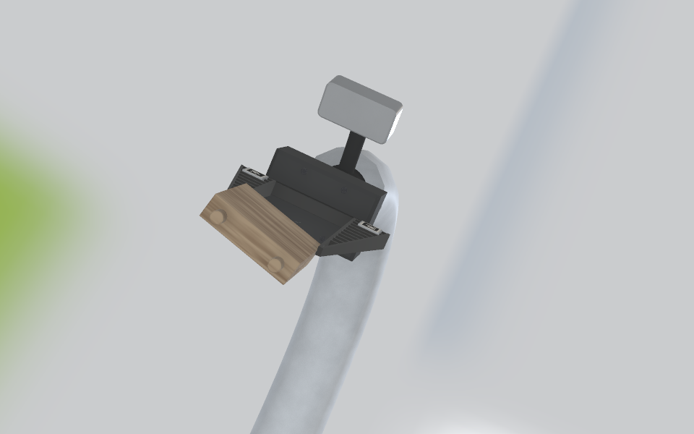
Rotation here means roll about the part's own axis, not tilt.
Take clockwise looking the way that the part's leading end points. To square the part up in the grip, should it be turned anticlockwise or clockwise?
Clockwise
